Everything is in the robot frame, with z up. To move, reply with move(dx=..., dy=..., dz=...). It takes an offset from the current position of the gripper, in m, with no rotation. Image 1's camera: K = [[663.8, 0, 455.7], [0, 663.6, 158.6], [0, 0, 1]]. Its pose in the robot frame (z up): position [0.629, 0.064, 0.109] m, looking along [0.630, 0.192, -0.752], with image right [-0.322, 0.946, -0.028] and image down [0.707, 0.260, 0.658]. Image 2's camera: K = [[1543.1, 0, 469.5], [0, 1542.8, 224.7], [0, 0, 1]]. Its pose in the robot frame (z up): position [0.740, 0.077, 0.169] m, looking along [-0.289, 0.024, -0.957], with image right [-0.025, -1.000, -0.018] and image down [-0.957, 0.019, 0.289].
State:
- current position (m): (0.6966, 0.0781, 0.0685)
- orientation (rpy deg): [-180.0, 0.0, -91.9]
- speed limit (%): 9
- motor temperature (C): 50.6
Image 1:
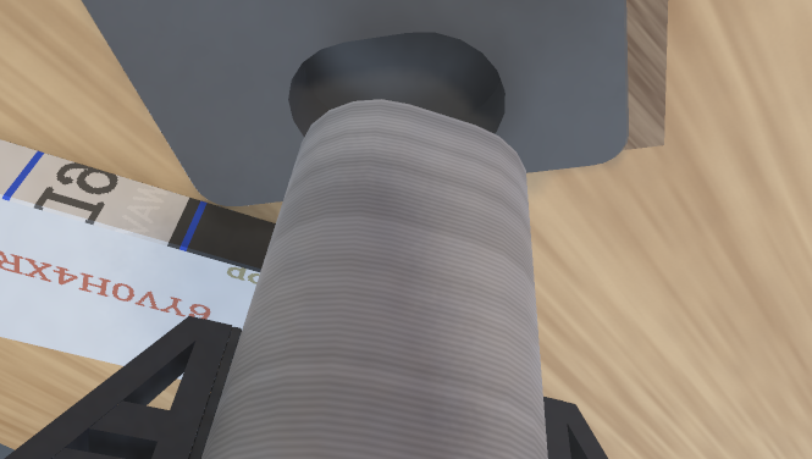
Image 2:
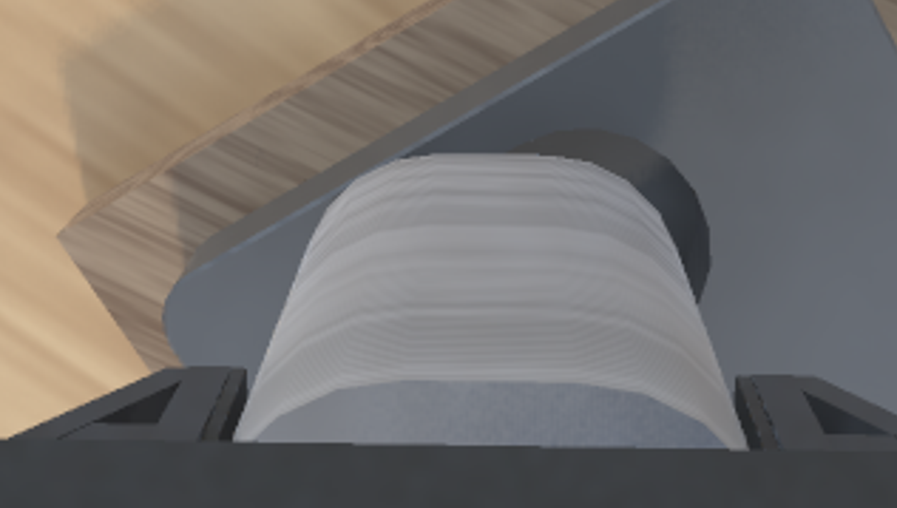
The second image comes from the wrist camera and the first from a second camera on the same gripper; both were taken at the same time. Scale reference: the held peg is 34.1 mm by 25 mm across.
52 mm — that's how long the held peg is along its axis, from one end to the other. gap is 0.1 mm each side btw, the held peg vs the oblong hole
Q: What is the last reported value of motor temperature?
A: 50.6 C
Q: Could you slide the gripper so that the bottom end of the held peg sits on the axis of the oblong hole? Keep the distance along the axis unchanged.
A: move(dx=-0.0029, dy=-0.0047, dz=0.0000)
